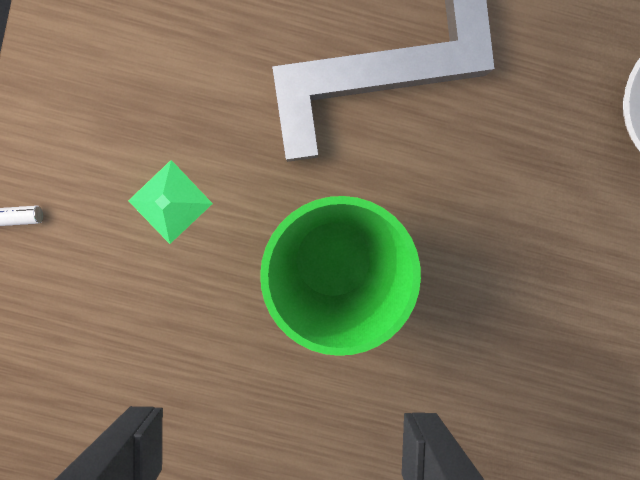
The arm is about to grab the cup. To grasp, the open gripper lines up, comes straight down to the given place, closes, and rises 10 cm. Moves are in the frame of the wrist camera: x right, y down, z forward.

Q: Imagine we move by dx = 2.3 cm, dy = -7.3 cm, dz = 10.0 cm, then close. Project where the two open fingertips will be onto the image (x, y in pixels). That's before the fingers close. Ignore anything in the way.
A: (268, 220) and (414, 224)

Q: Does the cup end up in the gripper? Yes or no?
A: Yes
